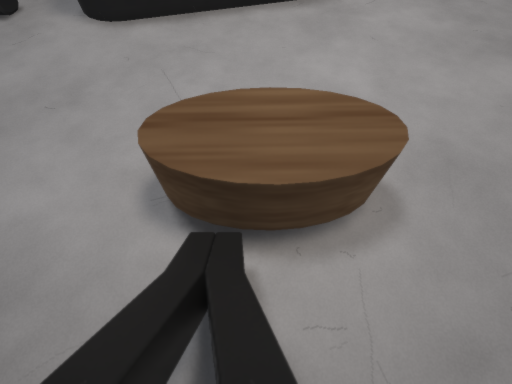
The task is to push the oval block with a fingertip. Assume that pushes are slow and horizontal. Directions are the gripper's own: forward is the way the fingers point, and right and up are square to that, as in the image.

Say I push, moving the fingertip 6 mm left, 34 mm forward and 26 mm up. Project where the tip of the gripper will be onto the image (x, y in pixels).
(212, 164)

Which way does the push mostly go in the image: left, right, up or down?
up

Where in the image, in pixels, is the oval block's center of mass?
(271, 159)

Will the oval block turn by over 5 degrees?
Yes.

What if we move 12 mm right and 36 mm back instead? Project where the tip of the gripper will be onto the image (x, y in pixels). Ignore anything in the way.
(242, 330)

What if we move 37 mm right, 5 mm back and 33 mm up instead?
(323, 170)
